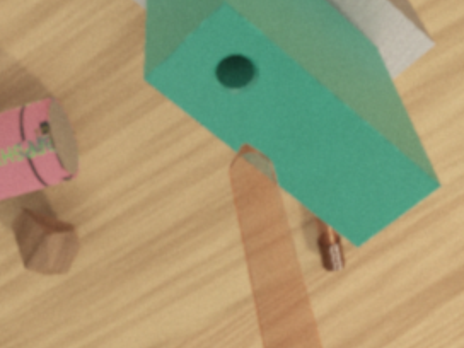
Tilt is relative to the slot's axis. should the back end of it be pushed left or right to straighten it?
left

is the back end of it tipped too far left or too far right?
right
